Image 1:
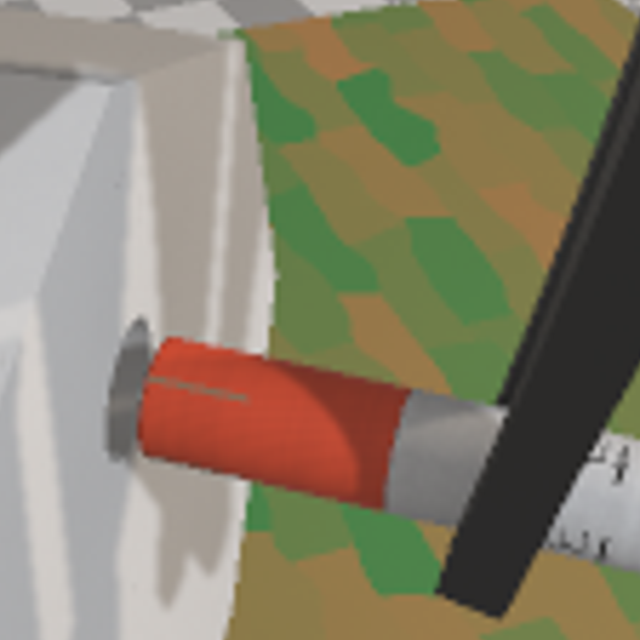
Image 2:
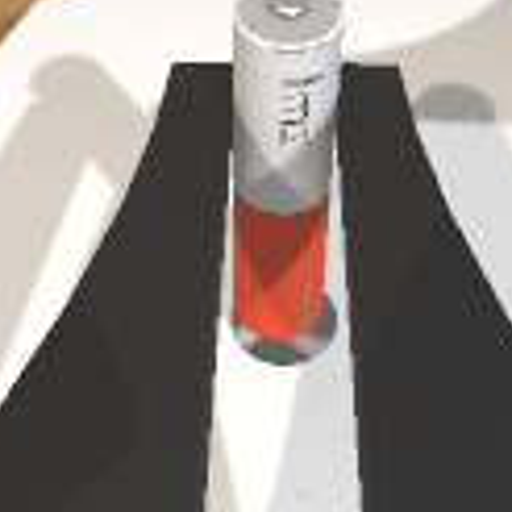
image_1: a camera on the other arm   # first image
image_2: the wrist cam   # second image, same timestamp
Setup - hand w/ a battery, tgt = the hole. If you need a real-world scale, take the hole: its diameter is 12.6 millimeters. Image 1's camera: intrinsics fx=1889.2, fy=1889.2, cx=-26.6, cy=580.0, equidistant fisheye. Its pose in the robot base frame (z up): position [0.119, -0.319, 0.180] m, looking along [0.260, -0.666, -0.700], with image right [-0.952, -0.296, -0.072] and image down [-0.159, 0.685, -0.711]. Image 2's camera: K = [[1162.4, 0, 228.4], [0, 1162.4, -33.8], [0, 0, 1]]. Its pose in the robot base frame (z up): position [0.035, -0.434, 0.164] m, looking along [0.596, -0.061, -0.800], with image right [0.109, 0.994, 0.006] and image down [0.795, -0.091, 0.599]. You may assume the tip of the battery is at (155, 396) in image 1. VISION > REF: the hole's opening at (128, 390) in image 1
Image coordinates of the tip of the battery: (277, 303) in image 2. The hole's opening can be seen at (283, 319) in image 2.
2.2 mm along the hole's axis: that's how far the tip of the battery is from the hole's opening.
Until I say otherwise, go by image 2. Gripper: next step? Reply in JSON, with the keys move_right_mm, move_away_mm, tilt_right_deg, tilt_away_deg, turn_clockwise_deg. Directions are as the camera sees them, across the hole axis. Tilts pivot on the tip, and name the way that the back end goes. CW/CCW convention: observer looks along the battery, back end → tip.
{"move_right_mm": 0.7, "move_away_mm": -0.6, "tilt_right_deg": -2, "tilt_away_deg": 0, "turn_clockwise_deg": 0}

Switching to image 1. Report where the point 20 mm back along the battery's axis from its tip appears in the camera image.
(384, 447)

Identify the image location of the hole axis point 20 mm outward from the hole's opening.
(360, 436)

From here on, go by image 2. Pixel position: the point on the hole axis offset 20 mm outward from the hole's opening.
(282, 203)

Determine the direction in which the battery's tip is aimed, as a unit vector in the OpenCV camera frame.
[0.00, 0.80, 0.60]

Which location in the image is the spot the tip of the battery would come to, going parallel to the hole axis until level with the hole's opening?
(277, 314)

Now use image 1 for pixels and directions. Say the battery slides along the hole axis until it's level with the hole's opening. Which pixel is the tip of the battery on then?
(131, 391)
